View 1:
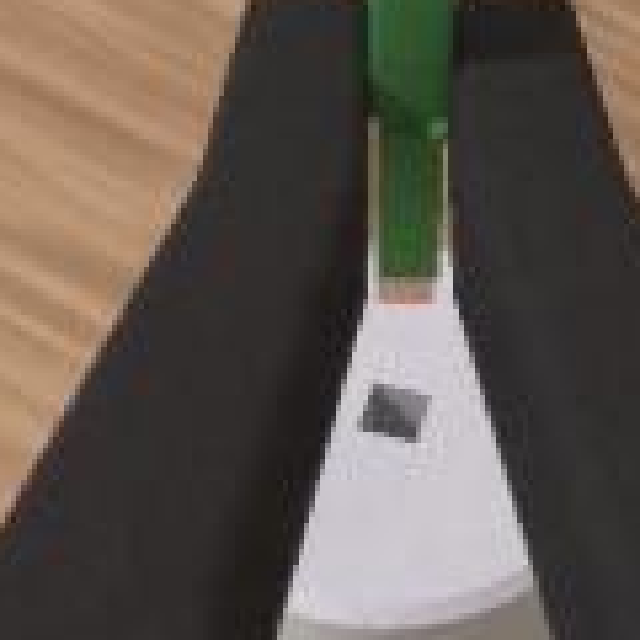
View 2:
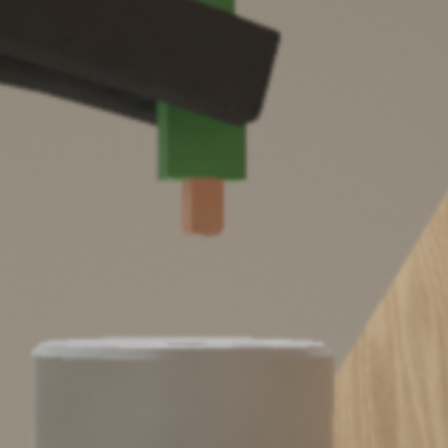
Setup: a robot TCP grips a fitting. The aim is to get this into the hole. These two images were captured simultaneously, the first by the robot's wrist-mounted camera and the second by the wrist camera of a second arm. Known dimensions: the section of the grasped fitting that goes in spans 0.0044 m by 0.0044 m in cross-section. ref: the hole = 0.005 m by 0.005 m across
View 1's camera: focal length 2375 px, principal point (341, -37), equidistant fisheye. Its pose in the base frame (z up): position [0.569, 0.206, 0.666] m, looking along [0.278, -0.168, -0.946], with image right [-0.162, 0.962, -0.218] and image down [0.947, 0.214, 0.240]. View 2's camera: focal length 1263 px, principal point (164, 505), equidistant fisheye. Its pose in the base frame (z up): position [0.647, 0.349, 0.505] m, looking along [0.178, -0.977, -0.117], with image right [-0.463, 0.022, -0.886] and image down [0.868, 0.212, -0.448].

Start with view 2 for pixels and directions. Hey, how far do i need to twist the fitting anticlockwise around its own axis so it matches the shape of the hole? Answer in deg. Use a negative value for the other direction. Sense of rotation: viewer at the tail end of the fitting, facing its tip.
-16
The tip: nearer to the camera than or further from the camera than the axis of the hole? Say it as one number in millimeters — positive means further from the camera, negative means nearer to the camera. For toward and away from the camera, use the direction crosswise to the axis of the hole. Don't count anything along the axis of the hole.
-0.1
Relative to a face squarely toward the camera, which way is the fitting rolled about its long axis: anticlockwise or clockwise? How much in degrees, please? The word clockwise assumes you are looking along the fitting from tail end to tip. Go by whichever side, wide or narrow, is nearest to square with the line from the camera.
Can't tell exactly from this view: probably between 2° clockwise and 37° anticlockwise. A closer look or another angle would help.
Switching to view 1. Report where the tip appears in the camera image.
(405, 286)
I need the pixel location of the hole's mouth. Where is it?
(394, 412)
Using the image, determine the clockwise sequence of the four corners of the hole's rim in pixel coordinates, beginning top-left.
(373, 382), (432, 395), (416, 443), (356, 429)
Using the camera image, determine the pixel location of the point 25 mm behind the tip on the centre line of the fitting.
(410, 58)
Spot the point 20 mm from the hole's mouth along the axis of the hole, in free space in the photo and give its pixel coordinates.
(397, 254)
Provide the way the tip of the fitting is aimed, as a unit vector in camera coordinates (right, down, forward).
[0.01, 0.74, 0.67]
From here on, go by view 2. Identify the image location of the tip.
(202, 235)
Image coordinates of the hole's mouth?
(186, 342)
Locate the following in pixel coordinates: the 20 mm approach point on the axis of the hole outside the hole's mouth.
(186, 188)
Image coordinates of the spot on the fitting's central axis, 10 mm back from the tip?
(202, 158)
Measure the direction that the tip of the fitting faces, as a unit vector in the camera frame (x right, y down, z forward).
[0.00, 0.99, 0.16]
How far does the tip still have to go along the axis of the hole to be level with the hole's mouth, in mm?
13.9 mm
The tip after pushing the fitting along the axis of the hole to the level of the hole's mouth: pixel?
(202, 342)
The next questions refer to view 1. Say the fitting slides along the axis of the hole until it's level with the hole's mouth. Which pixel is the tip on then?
(403, 393)
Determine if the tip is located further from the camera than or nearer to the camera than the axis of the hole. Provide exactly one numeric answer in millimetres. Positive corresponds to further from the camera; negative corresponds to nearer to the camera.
2.0
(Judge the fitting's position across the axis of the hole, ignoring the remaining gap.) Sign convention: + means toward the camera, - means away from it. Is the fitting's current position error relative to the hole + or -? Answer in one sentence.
The error is -.
